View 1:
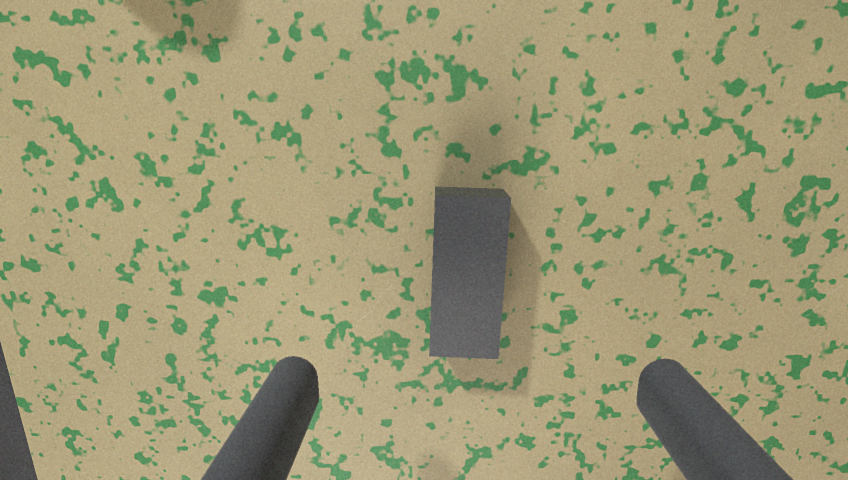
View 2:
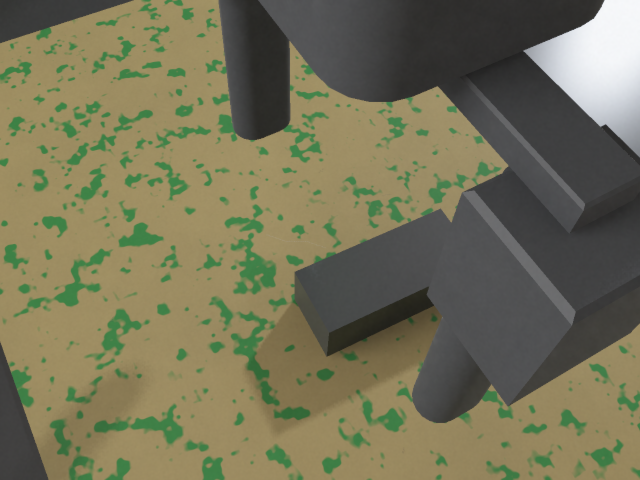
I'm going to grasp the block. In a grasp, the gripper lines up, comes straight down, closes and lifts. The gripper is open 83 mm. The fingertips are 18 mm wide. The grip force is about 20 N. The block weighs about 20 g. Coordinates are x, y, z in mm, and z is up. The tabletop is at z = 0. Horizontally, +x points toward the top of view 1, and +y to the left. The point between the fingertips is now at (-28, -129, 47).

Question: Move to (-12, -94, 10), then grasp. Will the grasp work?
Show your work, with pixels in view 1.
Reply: Open fingertips: (241, 277) and (489, 277)
Their height above the table: 10 mm
Way in: a finger hits the block at (499, 269).
Answer: No
